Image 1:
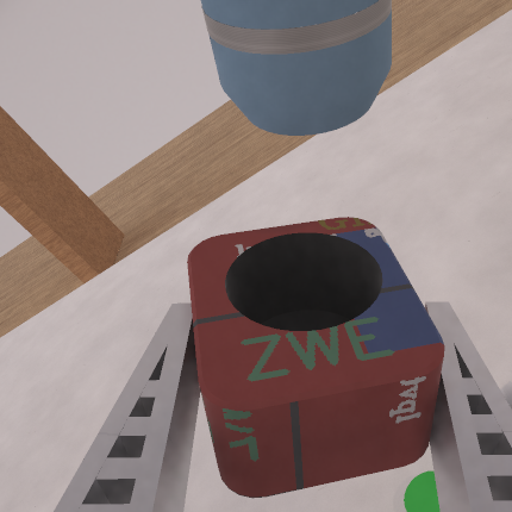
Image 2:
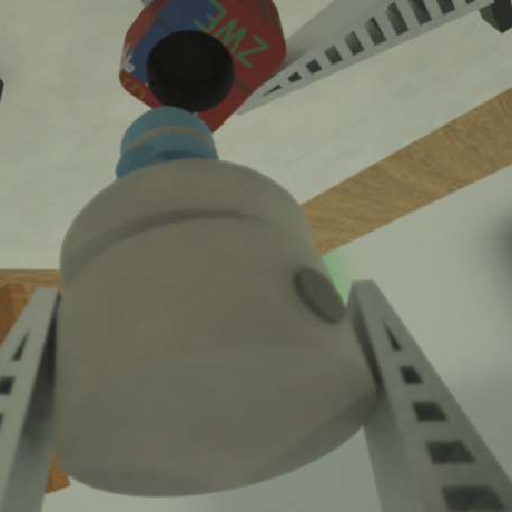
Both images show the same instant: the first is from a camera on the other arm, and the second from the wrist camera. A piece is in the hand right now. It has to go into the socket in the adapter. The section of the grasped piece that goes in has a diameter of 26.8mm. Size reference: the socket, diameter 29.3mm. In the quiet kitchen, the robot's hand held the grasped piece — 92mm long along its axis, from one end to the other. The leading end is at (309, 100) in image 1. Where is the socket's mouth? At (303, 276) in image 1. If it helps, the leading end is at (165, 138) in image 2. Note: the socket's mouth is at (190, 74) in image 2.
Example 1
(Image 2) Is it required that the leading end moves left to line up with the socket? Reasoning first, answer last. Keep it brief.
Leading end at (165, 138), socket at (190, 74)
Gap along the axis ≈ 30.5 mm
Pushed straight in, it lands at (168, 83)
Its miss has a component of 21.4 px left
Scale that way ≈ 3.06 px/mm
Offset = 21.4 / 3.06 = 7.0 mm
Final answer: No
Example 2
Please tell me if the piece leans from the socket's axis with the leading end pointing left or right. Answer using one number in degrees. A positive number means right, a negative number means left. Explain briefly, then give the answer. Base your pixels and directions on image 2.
Leading end at (165, 138)
50 mm back along its center line: (188, 264)
If it were straight, that would be at (158, 266)
The difference has a component of 30.0 px right
At about 4.33 px/mm, that's 30.0 / 4.33 = 6.9 mm
Its rear end leans asin(6.9 / 50) = 8° that way, so its leading end points left
Final answer: -8
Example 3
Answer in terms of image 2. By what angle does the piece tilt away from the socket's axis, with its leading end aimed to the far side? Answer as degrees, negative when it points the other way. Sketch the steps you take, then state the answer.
Leading end at (165, 138)
50 mm back along its center line: (188, 264)
If it were straight, that would be at (158, 266)
The difference has a component of 2.2 px to the near side
At about 2.85 px/mm, that's 2.2 / 2.85 = 0.8 mm
Its rear end leans asin(0.8 / 50) = 1° that way, so its leading end points to the far side
Final answer: 1
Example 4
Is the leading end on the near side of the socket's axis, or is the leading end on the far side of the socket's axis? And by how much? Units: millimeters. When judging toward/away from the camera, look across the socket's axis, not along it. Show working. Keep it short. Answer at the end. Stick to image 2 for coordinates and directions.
Image 2: leading end at (165, 138), socket at (190, 74)
Image 1: leading end at (309, 100), socket at (303, 276)
Let g be the gap along the axis, d the offset away from image 2's camera, and s the offset to the right in image 2
s ≈ -7.0 mm
In image 2 it looks 17.8 mm out along the axis: 0.49 g + 0.87 d + 0.03 s = 17.8
In image 1 it looks 28.6 mm out along the axis: 0.78 g + 0.43 d - 0.45 s = 28.6
Solving: g = 30.8 mm, d = 3.4 mm
Final answer: Far side, 3.4 mm
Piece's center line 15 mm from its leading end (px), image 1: (297, 4)
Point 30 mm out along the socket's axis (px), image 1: (296, 123)
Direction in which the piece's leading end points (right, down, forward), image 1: [0.10, 0.69, 0.71]
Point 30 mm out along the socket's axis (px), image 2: (190, 127)
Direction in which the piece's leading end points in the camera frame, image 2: [-0.17, -0.74, 0.65]
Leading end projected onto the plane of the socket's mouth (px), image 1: (313, 252)
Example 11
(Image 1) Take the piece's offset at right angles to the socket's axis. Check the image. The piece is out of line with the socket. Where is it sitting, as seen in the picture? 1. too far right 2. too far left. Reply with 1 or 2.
1
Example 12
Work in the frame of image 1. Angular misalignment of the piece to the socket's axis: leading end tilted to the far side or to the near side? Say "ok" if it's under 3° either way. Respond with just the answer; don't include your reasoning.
Far side
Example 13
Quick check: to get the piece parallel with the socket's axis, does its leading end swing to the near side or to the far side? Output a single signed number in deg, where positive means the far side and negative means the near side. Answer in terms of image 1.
-6
